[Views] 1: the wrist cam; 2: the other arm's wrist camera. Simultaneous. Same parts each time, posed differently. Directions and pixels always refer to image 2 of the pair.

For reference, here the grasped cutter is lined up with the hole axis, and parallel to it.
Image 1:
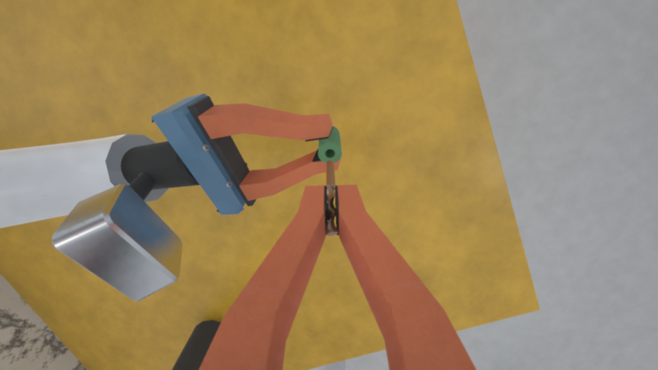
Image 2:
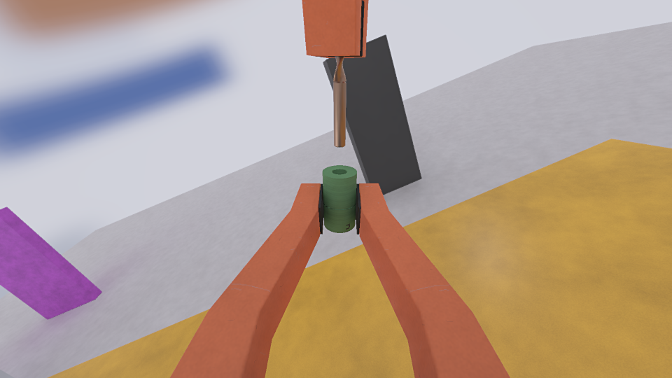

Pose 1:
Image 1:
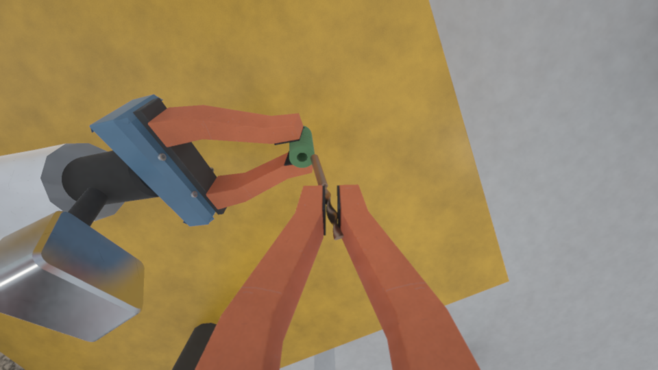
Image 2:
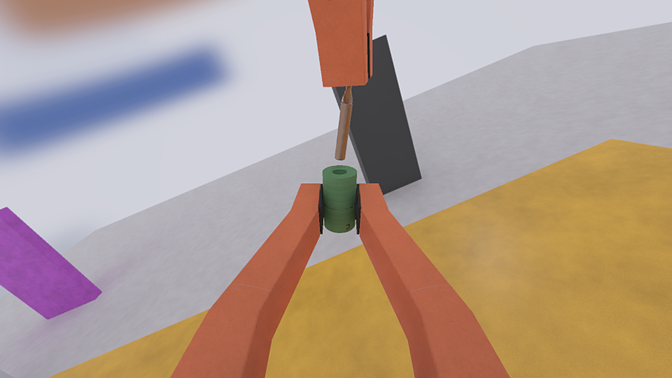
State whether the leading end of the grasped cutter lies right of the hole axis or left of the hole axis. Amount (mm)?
0.0 mm
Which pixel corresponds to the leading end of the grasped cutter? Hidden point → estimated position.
(339, 159)
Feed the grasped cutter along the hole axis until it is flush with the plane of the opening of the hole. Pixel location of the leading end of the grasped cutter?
(339, 165)
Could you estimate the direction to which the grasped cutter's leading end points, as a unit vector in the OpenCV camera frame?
[-0.12, 0.93, 0.35]

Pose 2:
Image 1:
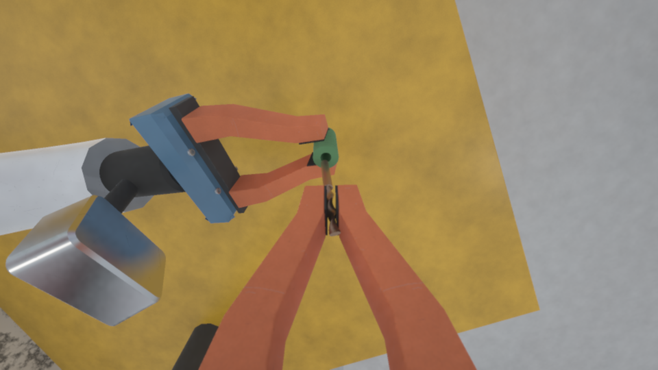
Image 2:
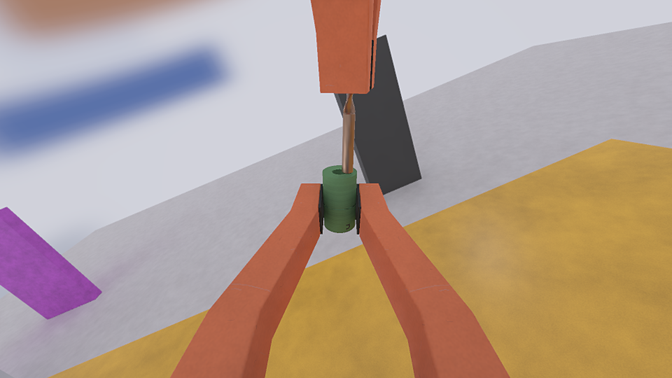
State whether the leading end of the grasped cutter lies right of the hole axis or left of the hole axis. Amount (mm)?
3.4 mm right
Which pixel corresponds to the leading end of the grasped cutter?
(347, 172)
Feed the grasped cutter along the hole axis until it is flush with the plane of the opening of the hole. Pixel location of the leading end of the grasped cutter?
(347, 172)
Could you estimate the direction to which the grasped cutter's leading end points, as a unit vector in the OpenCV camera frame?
[-0.01, 0.92, 0.38]

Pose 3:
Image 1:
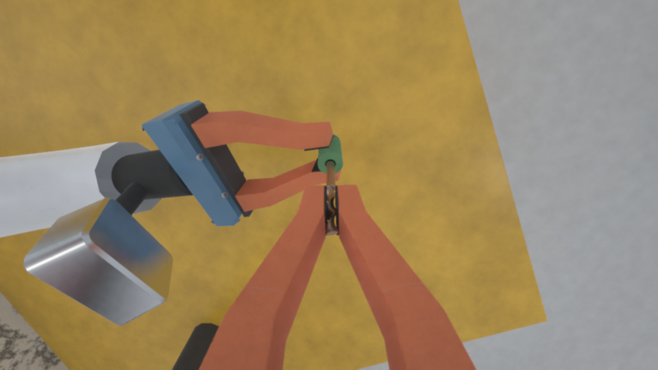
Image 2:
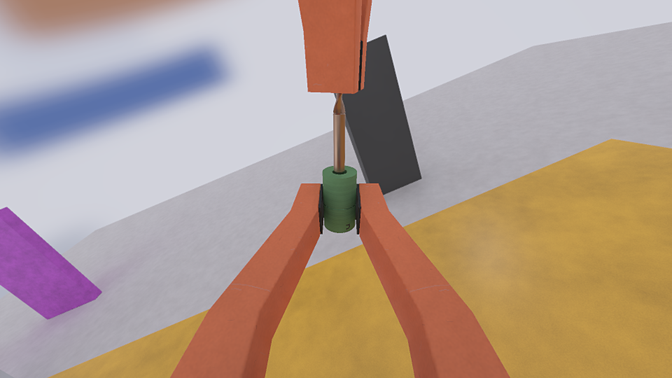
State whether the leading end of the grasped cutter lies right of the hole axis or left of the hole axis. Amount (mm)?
0.2 mm left
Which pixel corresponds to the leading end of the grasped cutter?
(339, 171)
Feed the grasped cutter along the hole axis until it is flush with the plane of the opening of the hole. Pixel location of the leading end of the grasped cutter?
(339, 171)
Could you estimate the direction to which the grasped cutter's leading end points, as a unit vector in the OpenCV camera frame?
[0.00, 0.90, 0.44]

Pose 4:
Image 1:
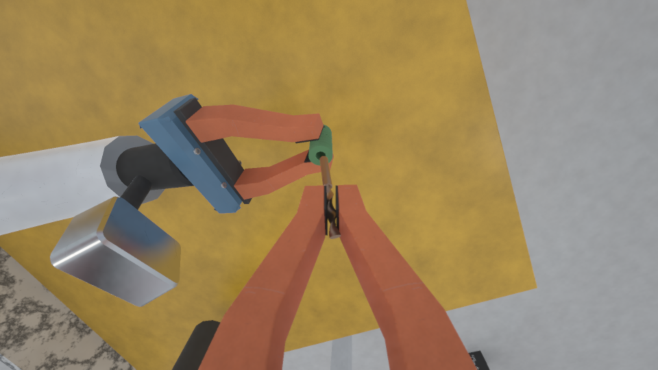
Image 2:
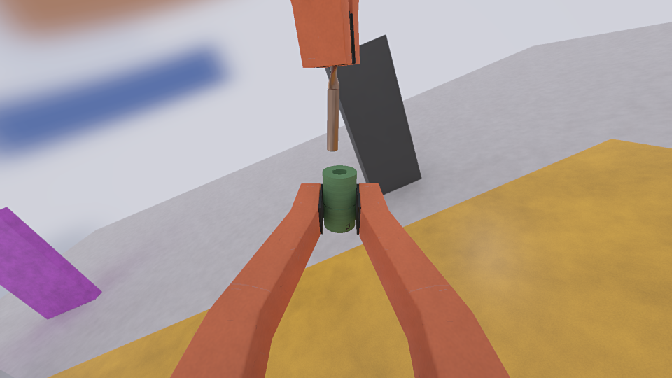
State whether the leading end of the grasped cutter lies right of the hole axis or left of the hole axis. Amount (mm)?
3.2 mm left
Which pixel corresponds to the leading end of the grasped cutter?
(332, 150)
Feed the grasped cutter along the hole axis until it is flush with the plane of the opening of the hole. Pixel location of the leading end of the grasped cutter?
(332, 168)
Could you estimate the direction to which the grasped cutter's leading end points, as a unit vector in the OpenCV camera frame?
[-0.03, 0.93, 0.36]

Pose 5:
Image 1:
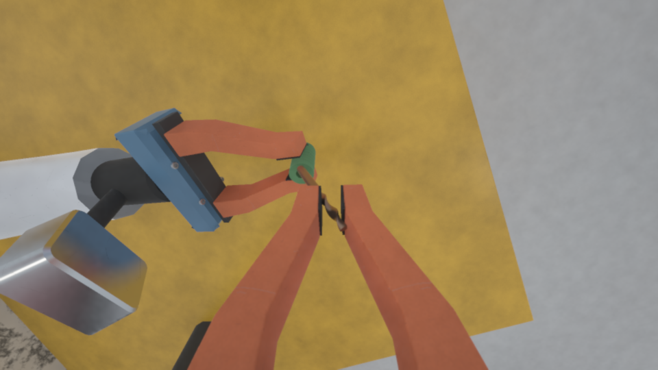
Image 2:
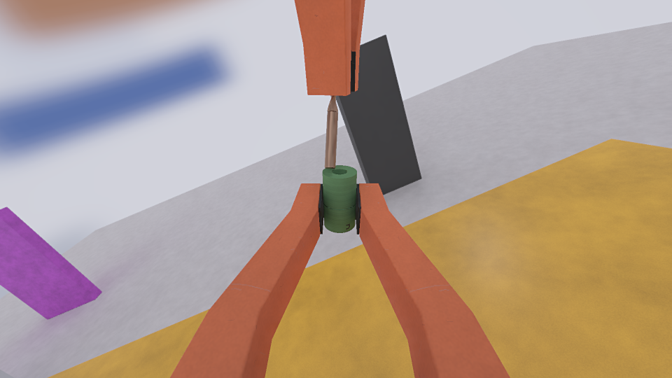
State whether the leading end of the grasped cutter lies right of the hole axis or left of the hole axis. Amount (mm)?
4.3 mm left
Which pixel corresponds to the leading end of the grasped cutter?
(329, 168)
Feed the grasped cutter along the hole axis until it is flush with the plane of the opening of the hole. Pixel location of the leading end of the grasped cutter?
(329, 170)
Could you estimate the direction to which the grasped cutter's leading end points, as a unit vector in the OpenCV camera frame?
[-0.05, 1.00, 0.02]
